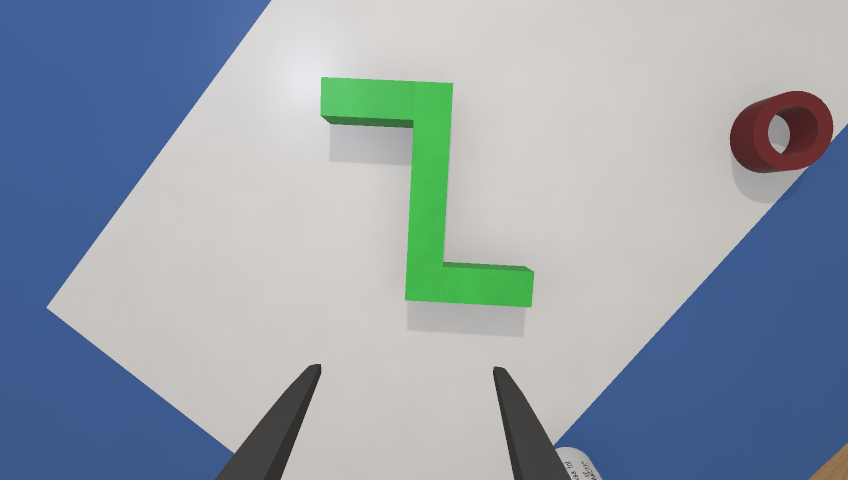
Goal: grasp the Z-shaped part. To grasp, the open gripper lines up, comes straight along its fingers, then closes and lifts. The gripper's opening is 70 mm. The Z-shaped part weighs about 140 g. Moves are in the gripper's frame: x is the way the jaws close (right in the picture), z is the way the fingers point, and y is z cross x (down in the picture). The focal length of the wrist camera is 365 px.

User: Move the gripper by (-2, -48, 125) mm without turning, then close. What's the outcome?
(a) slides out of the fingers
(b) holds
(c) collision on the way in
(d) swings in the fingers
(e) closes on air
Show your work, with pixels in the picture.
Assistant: Open fingertips: (363, 188) and (465, 189)
Their height above the table: 15 mm
Way in: clear.
The fingers overlap it by 10 mm from their tips.
Width at the pads: 24 mm
Once gripped, the pads press on it head-on.
Weight: about 140 g
Center of mass: (428, 195)
The pads can hold that.
Answer: b

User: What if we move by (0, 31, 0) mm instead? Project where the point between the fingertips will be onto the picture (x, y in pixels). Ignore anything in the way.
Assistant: (408, 427)

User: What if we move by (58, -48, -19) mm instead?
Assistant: (587, 284)
